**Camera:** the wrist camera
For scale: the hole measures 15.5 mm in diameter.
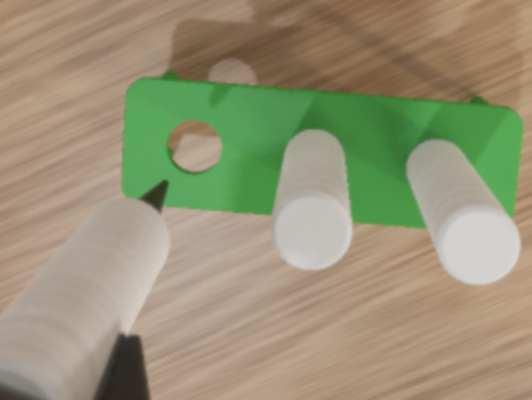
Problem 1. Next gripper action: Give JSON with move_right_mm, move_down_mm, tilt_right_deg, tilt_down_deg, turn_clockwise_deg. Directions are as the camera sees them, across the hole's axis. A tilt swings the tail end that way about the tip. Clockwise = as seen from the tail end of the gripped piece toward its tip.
{"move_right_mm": 1.2, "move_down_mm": -0.6, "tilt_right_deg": 0, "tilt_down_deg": 0, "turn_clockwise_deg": 0}
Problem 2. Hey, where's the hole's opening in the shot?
[193, 147]
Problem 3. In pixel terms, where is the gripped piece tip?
[165, 183]
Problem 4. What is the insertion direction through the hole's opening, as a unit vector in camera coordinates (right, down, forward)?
[0.04, -0.13, 0.99]
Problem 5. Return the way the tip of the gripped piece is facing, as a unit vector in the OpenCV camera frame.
[0.03, -0.13, 0.99]
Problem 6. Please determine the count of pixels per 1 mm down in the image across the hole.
3.5
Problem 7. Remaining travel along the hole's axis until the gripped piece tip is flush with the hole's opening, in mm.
34.6 mm
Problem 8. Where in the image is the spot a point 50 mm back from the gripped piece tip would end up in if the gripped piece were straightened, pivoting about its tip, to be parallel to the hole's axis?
[108, 261]
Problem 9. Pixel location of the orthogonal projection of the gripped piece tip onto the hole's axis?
[170, 181]
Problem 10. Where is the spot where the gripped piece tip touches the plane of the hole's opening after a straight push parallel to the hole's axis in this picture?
[189, 149]
